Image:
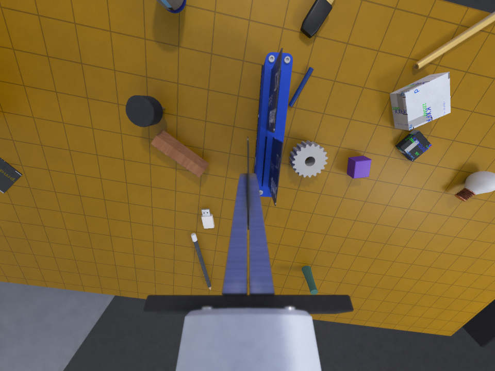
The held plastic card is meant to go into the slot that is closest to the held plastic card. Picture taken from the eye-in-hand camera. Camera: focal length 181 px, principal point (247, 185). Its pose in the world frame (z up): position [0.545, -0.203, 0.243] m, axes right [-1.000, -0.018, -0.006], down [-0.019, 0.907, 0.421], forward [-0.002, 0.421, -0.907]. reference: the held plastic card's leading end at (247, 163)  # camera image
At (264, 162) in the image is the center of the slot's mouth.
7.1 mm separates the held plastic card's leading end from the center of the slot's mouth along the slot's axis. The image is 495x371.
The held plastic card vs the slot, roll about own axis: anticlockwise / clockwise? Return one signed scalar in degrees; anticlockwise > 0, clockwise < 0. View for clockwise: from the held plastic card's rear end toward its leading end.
3
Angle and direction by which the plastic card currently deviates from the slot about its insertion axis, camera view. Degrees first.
3° counterclockwise
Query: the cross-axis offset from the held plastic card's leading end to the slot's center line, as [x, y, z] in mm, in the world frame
[-17.8, 0.6, 0.0]
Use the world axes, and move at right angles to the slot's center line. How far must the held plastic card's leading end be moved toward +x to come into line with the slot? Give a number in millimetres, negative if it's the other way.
-17.8
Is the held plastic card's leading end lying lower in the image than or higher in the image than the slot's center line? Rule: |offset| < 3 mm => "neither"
neither
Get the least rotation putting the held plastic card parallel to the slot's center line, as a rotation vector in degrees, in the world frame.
[-1, 0, 0]
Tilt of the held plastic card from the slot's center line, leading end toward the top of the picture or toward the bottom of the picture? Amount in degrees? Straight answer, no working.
Down, 1°
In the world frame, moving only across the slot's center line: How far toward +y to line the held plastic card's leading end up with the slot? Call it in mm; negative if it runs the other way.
0.6
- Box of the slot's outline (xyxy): [261, 137, 267, 185]
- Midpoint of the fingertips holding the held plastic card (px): (248, 175)
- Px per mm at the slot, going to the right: 0.9
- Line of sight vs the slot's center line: 13°
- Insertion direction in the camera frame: [0.00, -0.33, 0.94]
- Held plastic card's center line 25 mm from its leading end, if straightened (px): (247, 168)
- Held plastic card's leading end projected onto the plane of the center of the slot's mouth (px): (247, 161)
